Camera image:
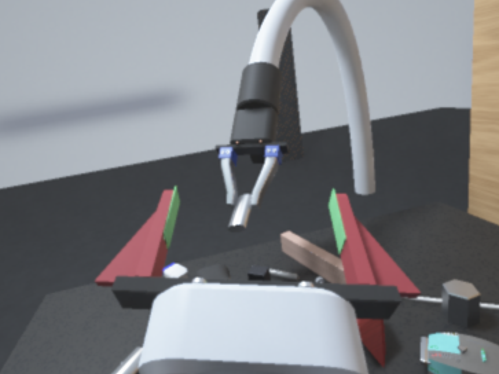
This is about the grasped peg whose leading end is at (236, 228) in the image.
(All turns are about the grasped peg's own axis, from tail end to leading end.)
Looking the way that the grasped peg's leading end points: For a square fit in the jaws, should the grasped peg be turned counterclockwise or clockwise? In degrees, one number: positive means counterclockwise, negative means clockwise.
23.0

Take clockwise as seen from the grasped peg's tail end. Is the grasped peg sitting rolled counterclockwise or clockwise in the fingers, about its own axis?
Clockwise
